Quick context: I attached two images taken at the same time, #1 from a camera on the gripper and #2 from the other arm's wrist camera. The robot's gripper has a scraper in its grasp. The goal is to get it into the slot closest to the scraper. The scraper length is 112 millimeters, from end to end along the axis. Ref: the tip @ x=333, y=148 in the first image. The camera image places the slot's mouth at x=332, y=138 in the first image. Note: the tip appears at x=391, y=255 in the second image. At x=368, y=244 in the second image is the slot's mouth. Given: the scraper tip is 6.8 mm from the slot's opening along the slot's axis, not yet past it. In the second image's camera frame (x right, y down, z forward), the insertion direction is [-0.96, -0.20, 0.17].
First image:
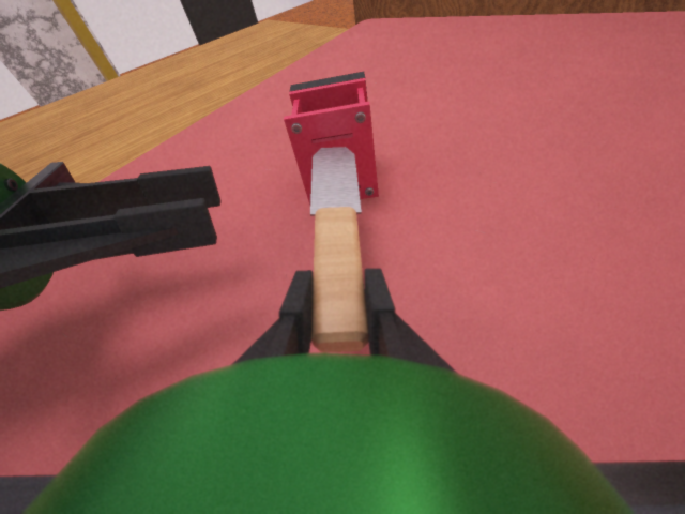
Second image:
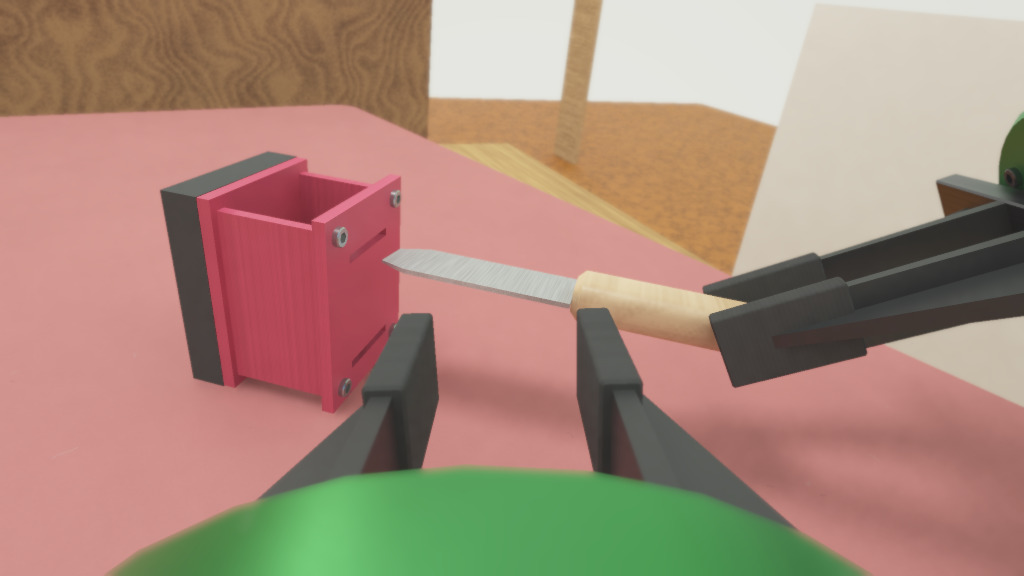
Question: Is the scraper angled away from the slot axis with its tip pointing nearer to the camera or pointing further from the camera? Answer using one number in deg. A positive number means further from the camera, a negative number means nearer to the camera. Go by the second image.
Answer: -1
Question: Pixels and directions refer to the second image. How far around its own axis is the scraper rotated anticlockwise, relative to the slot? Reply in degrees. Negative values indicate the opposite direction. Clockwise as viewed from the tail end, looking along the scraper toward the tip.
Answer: -8
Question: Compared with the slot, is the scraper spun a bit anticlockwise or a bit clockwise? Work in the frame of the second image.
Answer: clockwise
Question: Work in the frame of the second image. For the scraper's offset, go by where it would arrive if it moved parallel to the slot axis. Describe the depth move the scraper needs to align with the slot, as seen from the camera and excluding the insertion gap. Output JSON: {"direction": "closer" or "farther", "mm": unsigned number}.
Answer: {"direction": "closer", "mm": 1}
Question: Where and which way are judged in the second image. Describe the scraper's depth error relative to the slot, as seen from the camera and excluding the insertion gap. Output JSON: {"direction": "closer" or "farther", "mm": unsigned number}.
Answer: {"direction": "farther", "mm": 1}
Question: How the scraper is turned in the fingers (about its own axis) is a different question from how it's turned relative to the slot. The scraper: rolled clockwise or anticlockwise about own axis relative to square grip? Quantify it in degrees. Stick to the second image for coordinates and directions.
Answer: 0 degrees
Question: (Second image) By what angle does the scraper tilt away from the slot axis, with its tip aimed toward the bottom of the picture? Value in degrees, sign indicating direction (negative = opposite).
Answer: 0
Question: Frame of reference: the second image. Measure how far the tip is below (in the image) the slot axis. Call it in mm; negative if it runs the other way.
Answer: +2
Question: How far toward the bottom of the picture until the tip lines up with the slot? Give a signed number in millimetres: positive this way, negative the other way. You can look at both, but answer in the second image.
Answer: -2
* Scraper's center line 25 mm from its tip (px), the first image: x=334, y=175
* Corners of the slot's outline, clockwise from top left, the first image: x=311, y=139, x=352, y=132, x=353, y=137, x=312, y=143
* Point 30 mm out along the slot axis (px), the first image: x=332, y=169
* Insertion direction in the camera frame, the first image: [-0.02, -0.75, 0.67]
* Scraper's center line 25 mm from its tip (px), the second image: x=475, y=272
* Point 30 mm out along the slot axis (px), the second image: x=469, y=265
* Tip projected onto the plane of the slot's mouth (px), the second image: x=369, y=250
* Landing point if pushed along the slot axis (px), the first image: x=333, y=141
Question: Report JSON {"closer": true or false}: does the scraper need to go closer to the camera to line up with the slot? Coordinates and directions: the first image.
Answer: {"closer": true}
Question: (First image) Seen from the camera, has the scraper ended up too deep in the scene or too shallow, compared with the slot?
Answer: Too deep
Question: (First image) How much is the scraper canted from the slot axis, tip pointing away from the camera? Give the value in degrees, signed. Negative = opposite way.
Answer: 0
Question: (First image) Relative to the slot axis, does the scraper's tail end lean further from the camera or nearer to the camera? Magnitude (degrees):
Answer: 0 degrees
